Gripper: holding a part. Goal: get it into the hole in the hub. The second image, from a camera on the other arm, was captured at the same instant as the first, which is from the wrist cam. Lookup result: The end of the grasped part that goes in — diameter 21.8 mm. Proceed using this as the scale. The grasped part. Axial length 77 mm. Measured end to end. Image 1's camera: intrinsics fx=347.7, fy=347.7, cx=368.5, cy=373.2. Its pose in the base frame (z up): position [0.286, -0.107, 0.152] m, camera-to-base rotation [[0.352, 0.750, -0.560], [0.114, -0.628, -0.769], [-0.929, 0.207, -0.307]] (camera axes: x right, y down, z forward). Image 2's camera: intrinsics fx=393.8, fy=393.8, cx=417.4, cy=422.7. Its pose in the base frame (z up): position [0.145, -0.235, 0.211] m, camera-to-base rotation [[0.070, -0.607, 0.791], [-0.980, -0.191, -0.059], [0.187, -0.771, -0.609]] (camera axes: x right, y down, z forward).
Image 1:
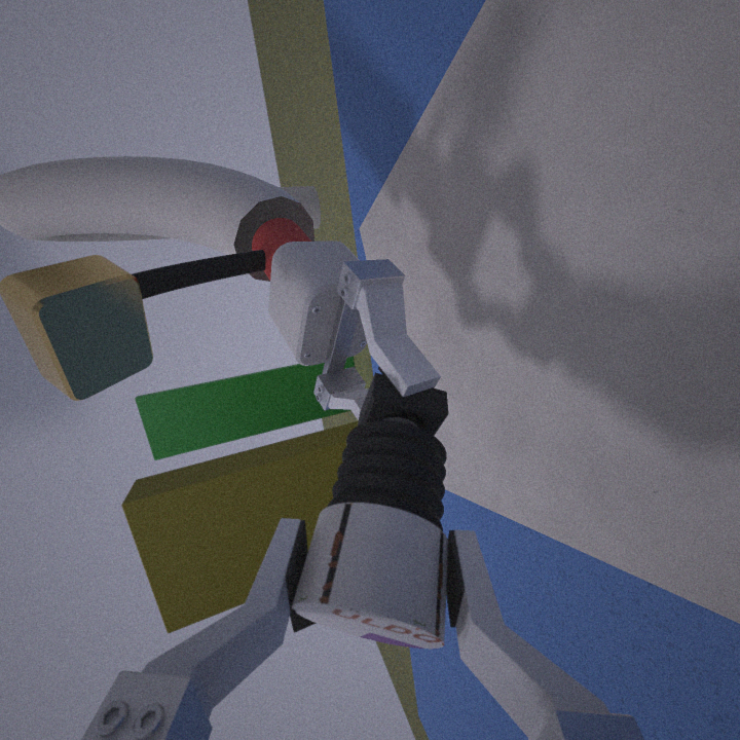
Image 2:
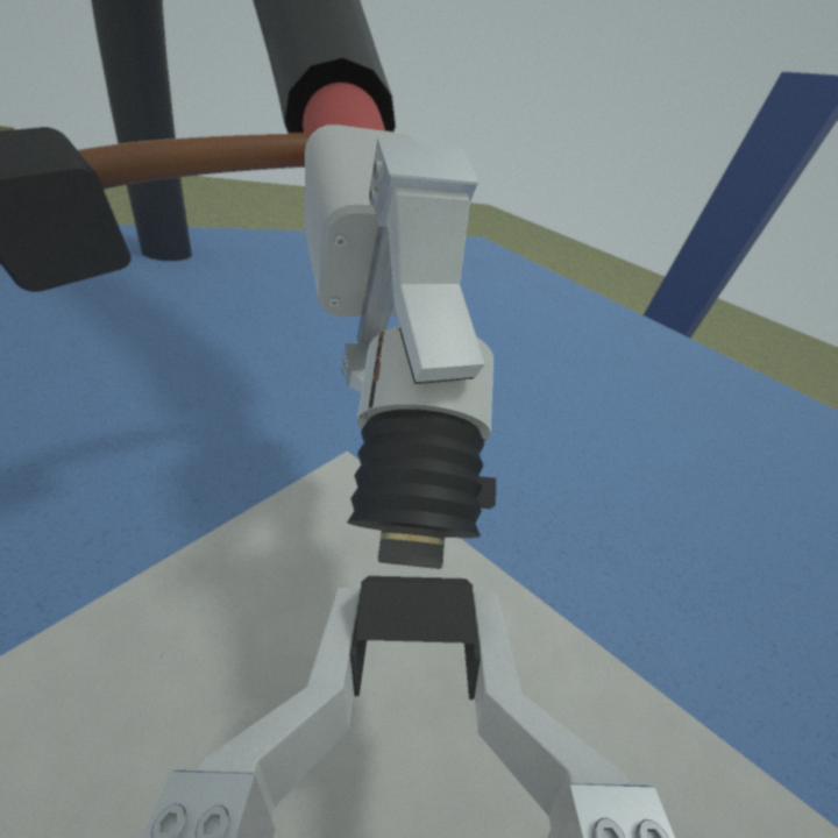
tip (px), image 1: (398, 430)
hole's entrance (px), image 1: (403, 428)
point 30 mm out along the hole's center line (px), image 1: (401, 484)
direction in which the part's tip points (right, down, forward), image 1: [0.19, -0.70, 0.68]
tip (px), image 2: (409, 565)
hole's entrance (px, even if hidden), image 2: (415, 579)
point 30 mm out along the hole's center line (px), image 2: (418, 491)
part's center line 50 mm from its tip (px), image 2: (423, 424)
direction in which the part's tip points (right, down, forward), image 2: [-0.10, 0.94, -0.34]
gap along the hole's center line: 4 mm
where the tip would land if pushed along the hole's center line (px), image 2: (409, 579)
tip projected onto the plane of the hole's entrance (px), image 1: (399, 424)

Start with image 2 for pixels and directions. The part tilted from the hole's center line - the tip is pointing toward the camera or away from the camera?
away

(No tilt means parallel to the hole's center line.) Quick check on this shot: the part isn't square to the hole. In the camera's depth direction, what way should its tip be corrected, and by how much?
Toward the camera, 5°

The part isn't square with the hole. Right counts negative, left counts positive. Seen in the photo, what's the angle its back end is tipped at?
-4°

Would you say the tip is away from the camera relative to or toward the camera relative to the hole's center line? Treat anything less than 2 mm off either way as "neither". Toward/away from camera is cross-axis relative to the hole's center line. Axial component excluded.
toward

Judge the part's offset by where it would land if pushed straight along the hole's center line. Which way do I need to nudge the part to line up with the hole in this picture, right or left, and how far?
Right, 2 mm

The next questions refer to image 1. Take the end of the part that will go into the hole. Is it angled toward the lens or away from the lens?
Toward the lens

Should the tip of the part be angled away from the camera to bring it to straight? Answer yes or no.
yes
